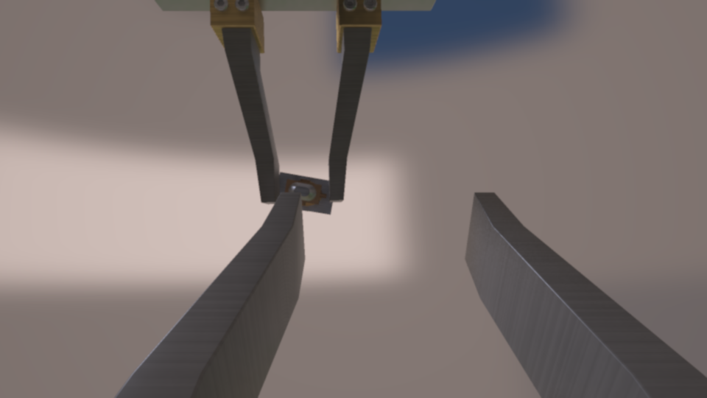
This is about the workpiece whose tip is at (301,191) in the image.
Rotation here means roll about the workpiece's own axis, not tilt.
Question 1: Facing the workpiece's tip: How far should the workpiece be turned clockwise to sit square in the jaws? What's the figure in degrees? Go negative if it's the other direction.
-11.5
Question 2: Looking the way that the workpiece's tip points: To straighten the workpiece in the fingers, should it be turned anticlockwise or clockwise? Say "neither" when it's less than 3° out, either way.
clockwise
